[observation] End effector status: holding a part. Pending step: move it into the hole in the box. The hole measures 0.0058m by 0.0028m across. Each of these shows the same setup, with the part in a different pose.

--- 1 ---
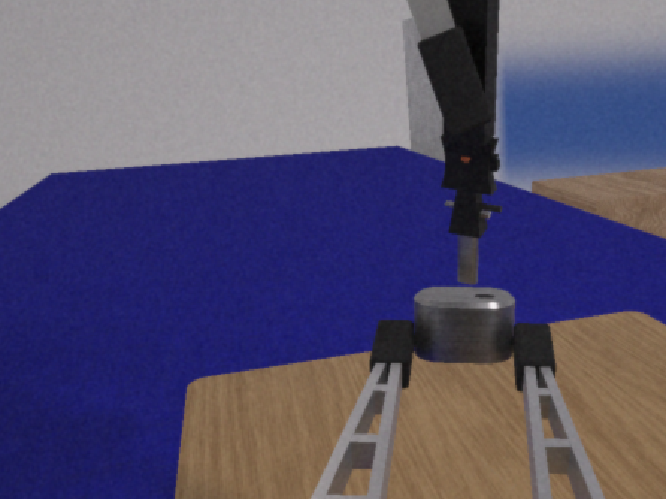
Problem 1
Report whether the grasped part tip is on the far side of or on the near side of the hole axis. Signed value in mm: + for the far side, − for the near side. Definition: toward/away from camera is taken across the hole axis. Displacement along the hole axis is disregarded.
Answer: -3.3
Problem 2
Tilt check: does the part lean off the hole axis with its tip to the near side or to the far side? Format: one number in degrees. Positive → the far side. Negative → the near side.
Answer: 15

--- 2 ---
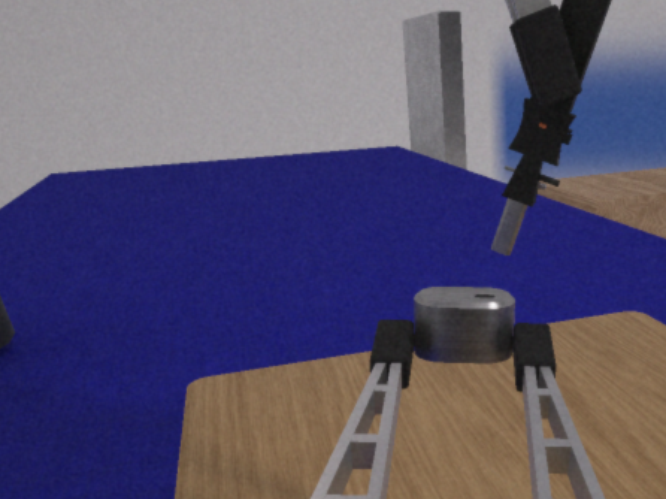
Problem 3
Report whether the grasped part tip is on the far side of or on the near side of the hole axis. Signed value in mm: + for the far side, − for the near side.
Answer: 2.1
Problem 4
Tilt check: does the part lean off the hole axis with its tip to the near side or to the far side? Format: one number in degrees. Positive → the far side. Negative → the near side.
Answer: 5

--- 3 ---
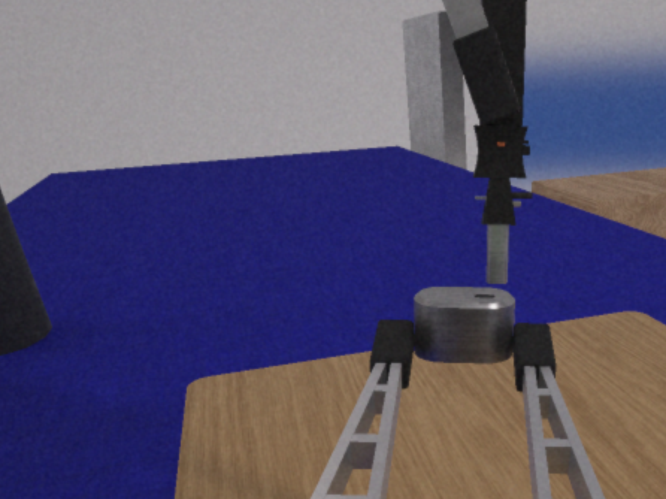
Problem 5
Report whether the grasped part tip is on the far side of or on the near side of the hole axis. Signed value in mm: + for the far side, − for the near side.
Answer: -6.7
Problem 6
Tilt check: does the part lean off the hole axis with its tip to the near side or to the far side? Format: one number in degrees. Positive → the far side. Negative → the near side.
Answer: -8

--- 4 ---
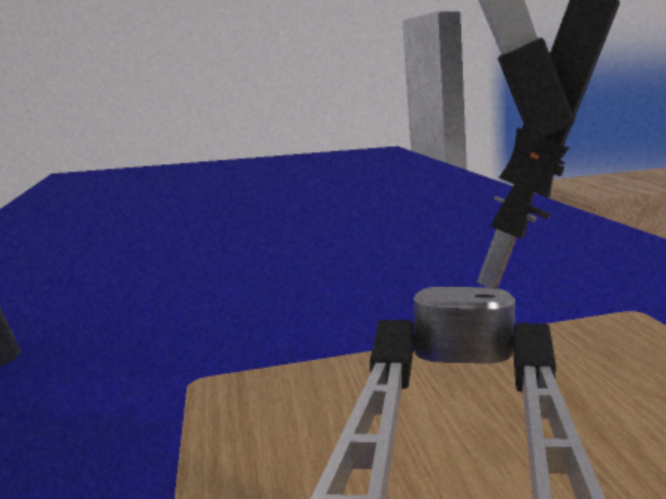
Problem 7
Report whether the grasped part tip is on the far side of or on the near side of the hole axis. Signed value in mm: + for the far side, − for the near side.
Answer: -8.1
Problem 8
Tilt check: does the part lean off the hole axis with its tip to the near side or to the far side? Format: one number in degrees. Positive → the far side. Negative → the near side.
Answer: 0

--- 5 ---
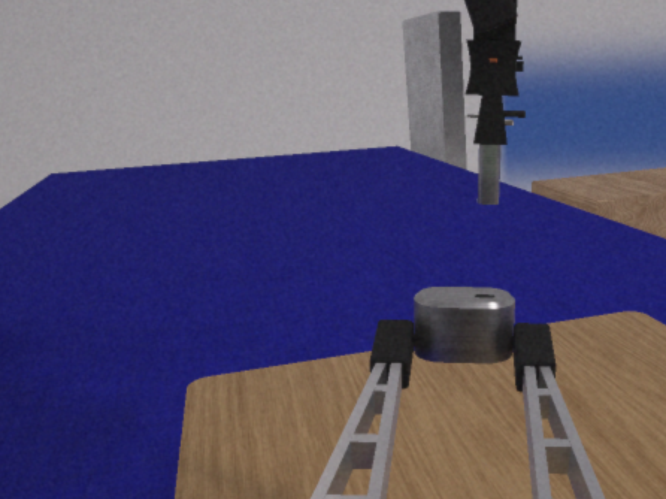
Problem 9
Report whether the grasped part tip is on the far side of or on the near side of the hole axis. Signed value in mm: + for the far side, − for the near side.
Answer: 0.0
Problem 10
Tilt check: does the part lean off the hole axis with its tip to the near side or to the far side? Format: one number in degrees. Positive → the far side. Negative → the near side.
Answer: 0

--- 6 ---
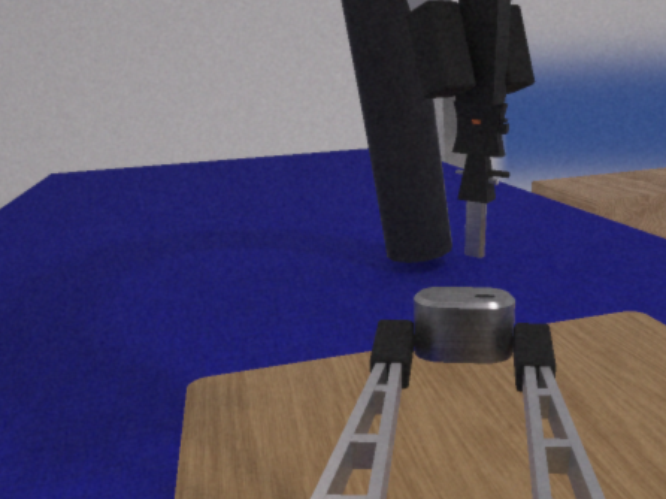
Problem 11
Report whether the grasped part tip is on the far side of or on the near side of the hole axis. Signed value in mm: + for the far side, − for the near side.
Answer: 0.9
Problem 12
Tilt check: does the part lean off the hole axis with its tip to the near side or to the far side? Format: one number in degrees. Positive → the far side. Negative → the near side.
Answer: 3

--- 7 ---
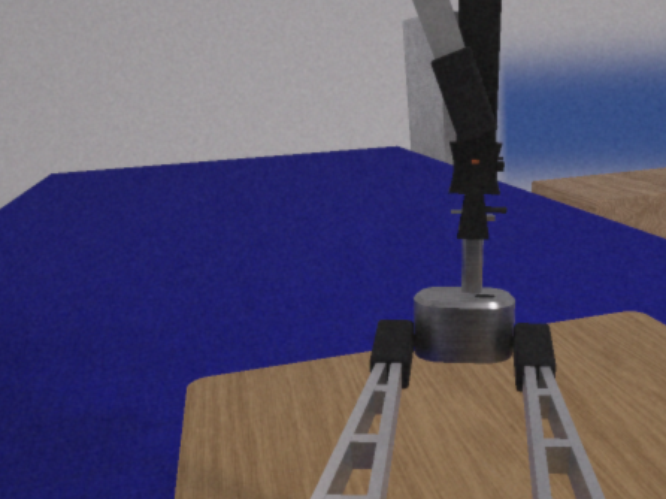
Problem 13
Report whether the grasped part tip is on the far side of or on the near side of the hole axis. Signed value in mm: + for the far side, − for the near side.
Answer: -0.6
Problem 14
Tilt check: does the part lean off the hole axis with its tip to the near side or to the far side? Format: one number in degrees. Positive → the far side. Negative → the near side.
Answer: 0

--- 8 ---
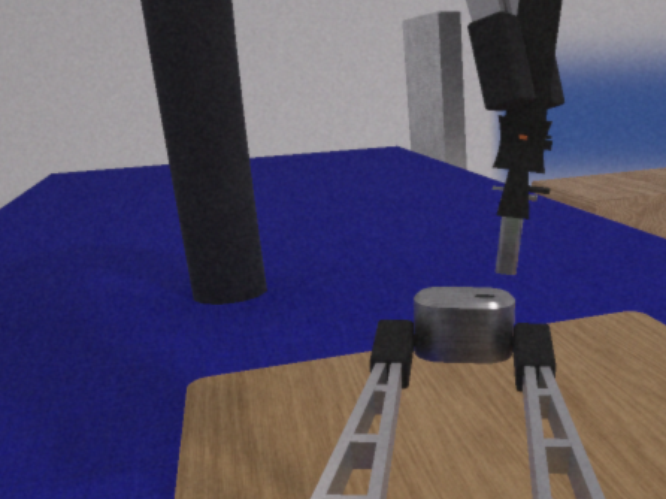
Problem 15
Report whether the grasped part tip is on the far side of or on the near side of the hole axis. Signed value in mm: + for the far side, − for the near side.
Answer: -3.9
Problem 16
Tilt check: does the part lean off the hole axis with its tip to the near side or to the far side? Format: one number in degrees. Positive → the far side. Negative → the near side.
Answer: -3
